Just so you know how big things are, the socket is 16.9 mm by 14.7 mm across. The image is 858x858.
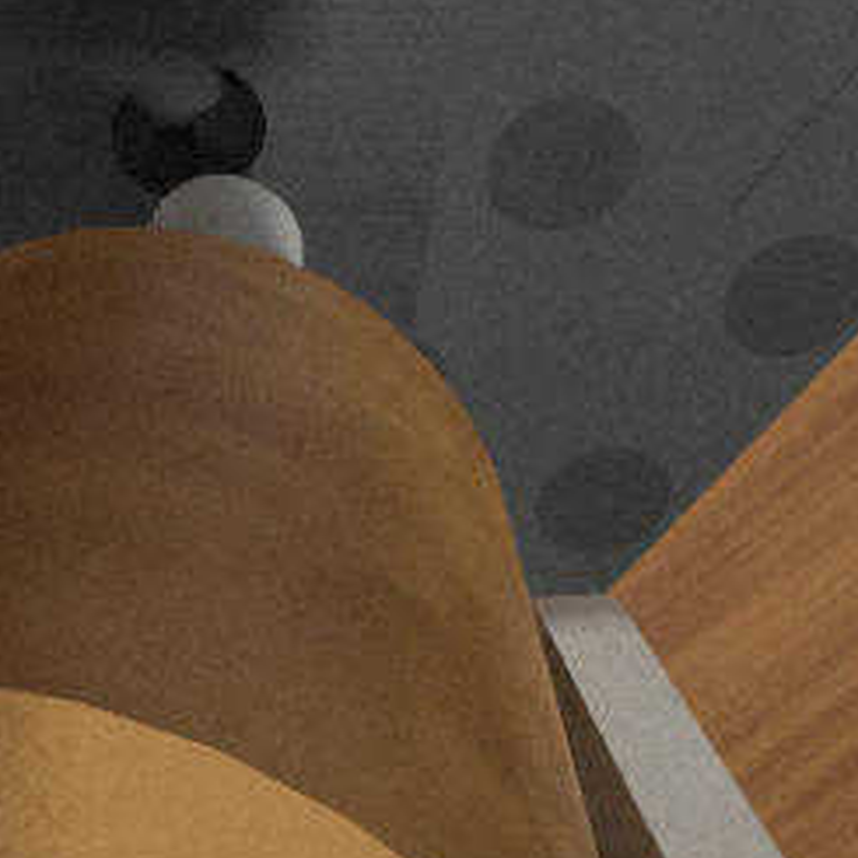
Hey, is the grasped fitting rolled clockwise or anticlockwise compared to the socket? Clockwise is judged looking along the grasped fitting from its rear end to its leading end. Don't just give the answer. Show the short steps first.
Across its leading end, its midline runs from (150, 245) to (298, 252)
Matched to the socket, that would run from (150, 241) to (298, 255)
So it's rolled about 3° anticlockwise
Answer: Anticlockwise
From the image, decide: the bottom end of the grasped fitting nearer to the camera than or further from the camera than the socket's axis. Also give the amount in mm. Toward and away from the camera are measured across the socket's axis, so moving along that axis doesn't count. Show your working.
Leading end at (223, 248), socket at (188, 131)
Gap along the axis ≈ 11.0 mm
Pushed straight in, it lands at (210, 186)
Its miss has a component of 58.4 px further from the camera
Scale that way ≈ 9.21 px/mm
Offset = 58.4 / 9.21 = 6.3 mm
Answer: Further, 6.3 mm
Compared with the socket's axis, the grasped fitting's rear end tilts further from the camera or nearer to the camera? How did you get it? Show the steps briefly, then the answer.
Leading end at (223, 248)
50 mm back along its center line: (143, 581)
If it were straight, that would be at (337, 774)
The difference has a component of 185.3 px nearer to the camera
At about 14.23 px/mm, that's 185.3 / 14.23 = 13.0 mm
Its rear end leans asin(13.0 / 50) = 15° that way, so its leading end points further from the camera
Answer: Nearer
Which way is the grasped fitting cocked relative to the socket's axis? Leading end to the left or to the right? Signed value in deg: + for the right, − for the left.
+9
